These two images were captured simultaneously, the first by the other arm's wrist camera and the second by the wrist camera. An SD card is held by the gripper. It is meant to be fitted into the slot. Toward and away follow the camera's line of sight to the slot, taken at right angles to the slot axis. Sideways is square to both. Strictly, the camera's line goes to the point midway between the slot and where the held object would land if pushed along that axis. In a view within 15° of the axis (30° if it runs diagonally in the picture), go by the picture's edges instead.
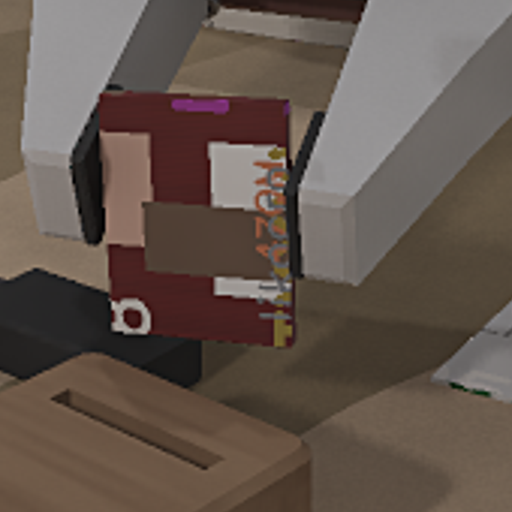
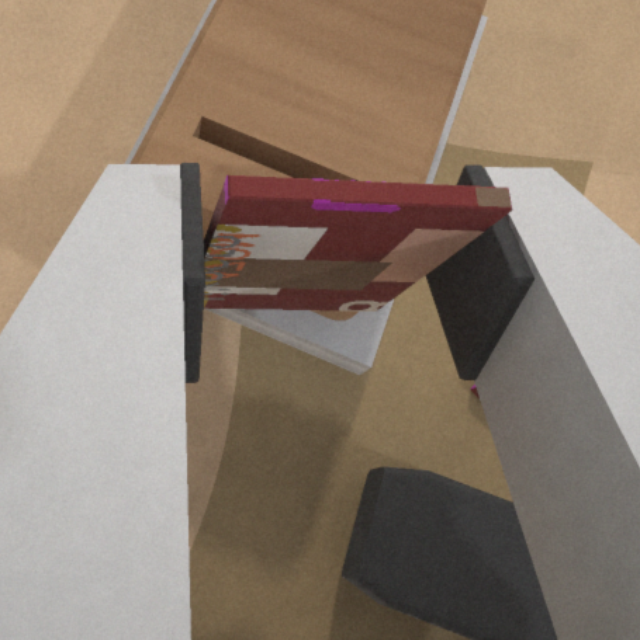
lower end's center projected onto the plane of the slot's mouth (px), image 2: x=278, y=307
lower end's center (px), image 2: x=282, y=302
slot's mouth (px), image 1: x=134, y=427

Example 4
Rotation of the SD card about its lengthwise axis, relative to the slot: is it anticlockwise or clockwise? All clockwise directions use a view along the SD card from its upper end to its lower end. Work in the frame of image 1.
anticlockwise

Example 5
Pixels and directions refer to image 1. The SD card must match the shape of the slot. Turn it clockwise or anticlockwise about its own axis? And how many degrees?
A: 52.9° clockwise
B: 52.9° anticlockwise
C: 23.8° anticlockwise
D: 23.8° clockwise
D
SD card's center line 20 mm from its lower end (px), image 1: x=196, y=189
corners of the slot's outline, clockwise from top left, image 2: x=202, y=116, x=372, y=186, x=365, y=207, x=192, y=135
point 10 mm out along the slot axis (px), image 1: x=132, y=350

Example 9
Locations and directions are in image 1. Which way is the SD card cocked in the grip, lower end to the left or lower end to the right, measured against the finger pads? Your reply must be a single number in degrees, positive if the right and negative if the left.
4.6

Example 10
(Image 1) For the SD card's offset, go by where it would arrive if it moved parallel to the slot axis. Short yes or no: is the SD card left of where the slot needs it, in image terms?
No

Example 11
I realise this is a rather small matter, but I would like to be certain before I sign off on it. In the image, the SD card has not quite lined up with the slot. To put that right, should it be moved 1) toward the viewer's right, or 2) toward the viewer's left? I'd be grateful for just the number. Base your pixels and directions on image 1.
2
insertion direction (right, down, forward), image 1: [0.01, 0.94, 0.34]

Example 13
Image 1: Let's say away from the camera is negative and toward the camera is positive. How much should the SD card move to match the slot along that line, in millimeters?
+19.1 mm

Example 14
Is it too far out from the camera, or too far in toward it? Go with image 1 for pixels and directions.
Too far out from the camera, 19.1 mm.
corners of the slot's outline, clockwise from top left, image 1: x=49, y=398, x=69, y=388, x=225, y=458, x=205, y=470
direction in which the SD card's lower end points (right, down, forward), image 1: [0.04, 0.95, 0.31]

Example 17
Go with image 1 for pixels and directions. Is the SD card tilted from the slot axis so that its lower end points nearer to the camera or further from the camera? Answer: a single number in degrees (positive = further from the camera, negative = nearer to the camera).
-1.7

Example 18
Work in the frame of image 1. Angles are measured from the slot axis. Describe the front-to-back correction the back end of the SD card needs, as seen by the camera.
Leaning toward the camera

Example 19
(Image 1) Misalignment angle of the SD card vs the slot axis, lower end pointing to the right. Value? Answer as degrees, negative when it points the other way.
2.0
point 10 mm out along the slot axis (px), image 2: x=298, y=122
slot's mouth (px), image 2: x=282, y=161
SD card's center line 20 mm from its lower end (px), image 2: x=330, y=244
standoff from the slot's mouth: 0.0022 m
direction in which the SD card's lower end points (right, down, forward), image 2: [-0.14, 0.33, 0.93]
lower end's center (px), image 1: x=203, y=336
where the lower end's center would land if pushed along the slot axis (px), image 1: x=203, y=352
